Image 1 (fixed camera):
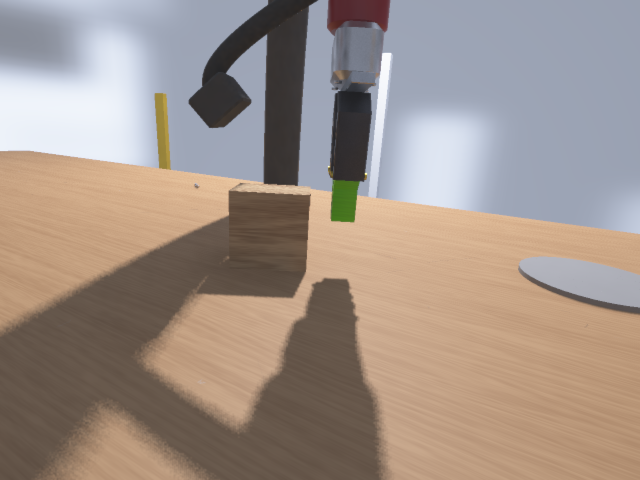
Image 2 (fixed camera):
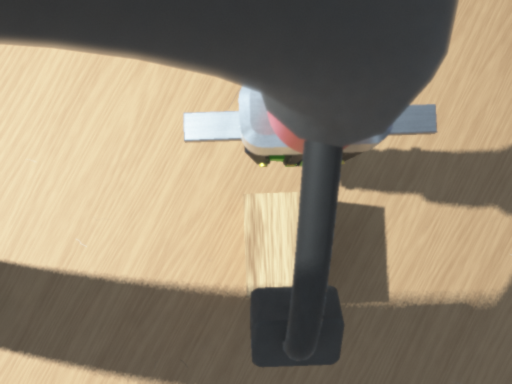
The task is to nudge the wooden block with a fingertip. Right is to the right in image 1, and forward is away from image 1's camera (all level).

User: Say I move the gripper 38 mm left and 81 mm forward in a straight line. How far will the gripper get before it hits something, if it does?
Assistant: About 37 mm
